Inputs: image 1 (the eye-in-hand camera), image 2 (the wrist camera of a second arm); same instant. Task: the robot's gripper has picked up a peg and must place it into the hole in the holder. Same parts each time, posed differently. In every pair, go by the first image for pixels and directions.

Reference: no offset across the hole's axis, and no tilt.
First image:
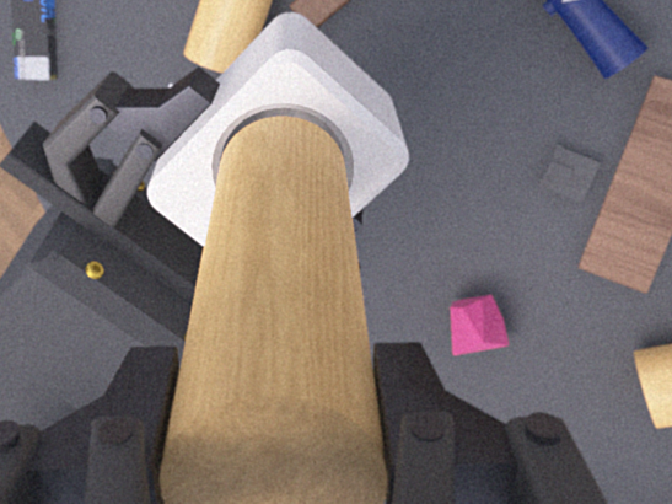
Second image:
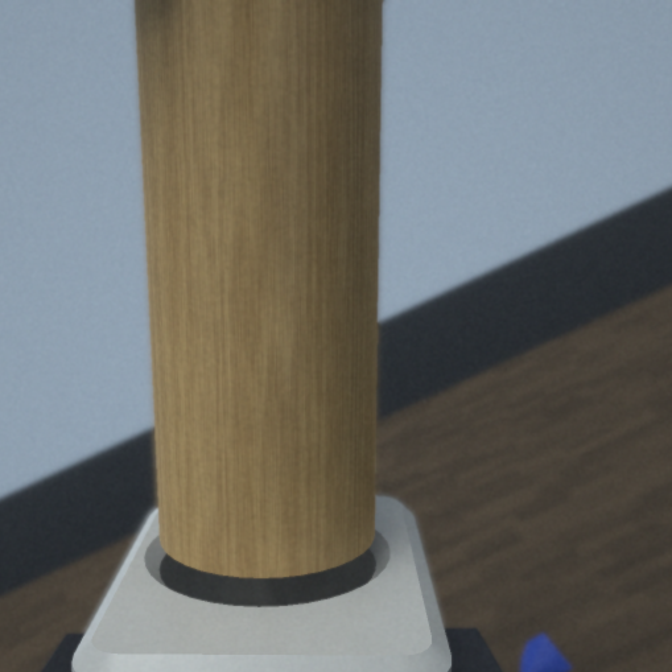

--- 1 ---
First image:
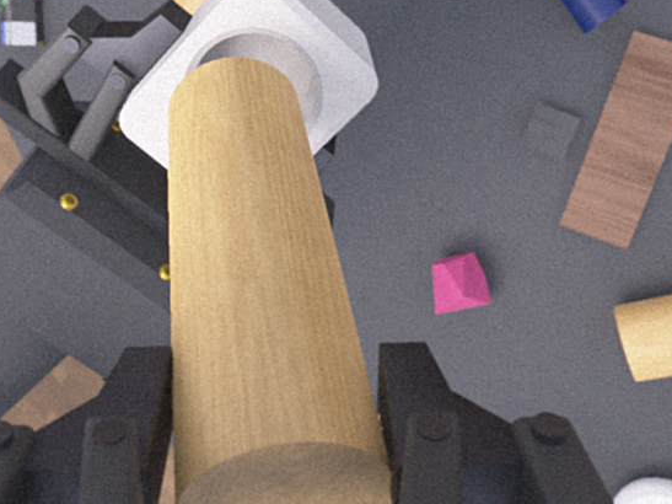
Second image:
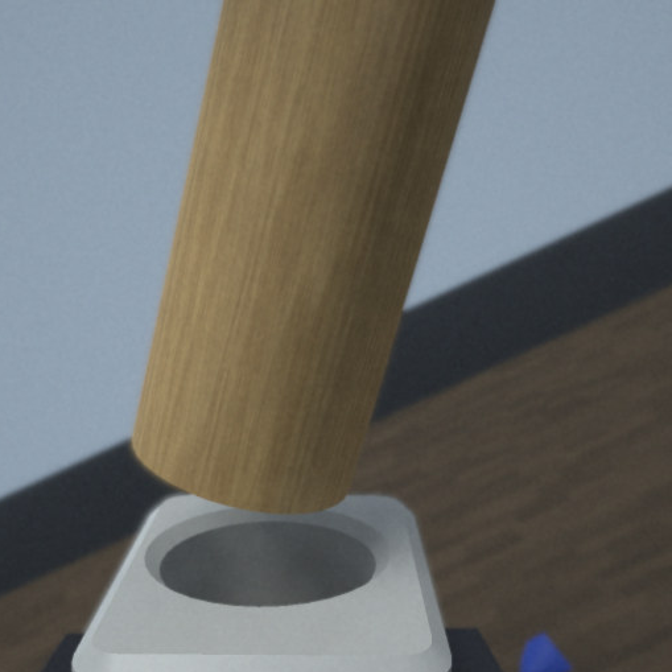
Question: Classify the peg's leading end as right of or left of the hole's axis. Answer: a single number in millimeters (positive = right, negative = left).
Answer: -4

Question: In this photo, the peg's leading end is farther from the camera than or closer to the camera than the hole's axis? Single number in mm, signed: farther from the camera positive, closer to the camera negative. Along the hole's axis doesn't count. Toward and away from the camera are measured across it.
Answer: 0

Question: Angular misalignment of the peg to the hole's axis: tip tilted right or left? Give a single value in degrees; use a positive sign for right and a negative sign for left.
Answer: -10

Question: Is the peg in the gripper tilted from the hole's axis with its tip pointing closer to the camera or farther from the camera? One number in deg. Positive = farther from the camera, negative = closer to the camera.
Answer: -12

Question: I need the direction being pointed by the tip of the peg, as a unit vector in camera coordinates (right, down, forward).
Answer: [-0.13, -0.60, 0.79]
